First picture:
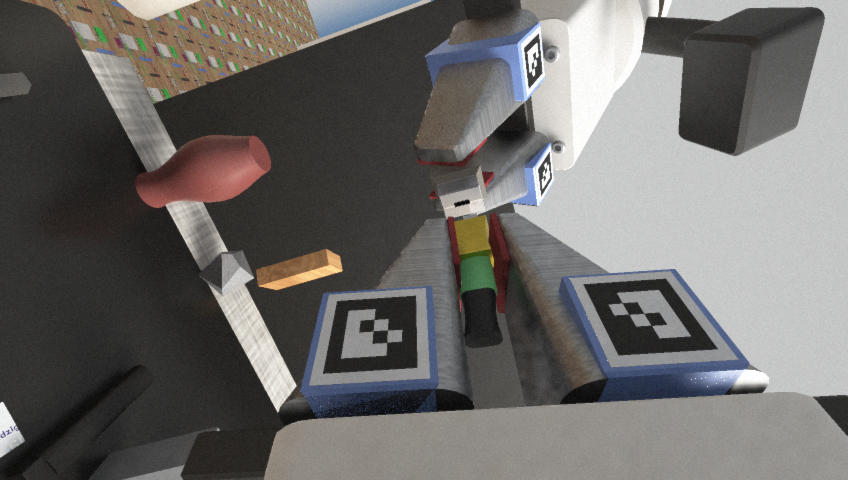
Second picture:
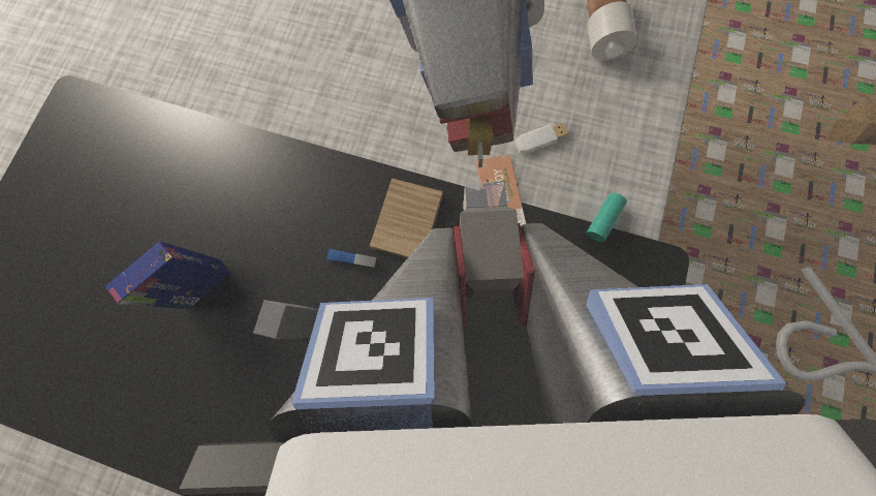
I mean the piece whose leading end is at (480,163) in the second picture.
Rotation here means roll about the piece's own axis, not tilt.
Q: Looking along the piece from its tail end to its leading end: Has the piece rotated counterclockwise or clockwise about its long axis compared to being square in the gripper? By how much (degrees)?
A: Counterclockwise, 12.4°
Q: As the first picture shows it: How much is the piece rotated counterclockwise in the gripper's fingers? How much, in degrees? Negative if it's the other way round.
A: 12.4
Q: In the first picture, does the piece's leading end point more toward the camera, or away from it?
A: Away
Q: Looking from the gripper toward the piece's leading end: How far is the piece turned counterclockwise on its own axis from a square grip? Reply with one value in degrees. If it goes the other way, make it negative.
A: 12.4
